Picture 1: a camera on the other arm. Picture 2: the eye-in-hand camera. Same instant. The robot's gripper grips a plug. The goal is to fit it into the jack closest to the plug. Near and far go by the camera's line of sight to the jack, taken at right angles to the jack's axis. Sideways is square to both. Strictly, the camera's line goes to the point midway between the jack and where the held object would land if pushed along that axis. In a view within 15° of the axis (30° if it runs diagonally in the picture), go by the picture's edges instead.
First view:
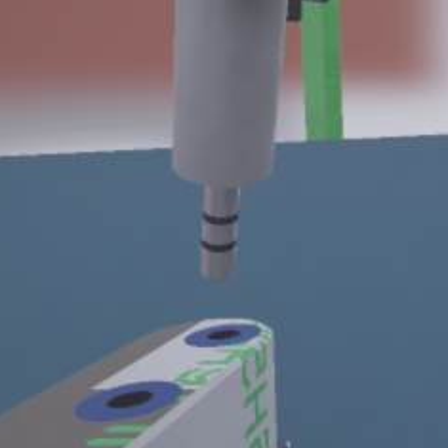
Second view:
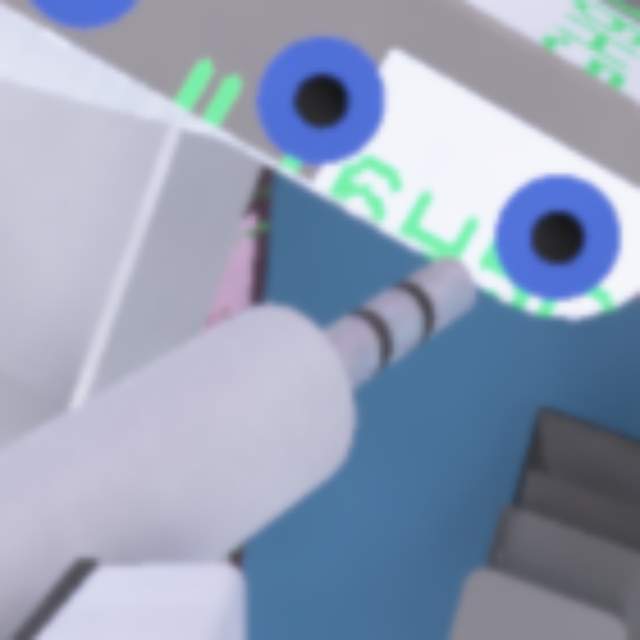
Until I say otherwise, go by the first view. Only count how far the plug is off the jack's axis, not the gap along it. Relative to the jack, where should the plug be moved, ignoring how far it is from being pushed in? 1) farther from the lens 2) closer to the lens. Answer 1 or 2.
1
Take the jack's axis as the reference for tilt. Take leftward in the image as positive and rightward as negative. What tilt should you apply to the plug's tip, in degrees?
-4.2°
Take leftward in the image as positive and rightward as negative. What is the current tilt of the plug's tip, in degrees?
4.2°
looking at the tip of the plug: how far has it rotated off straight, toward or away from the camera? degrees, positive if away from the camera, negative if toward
+23.5°
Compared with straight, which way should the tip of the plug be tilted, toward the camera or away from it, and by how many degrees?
Toward the camera, 23.5°
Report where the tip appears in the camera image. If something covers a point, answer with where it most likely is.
(217, 274)
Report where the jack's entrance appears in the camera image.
(223, 335)
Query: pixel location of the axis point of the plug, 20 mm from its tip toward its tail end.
(226, 114)
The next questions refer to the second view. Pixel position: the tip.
(458, 280)
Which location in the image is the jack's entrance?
(558, 237)
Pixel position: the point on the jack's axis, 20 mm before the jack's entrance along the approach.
(478, 382)
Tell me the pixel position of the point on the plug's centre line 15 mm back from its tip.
(268, 405)
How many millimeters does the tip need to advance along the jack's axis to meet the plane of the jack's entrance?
8.5 mm
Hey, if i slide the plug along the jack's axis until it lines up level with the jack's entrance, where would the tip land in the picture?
(494, 227)
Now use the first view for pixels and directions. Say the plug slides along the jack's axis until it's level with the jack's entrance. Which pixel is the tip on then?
(220, 346)
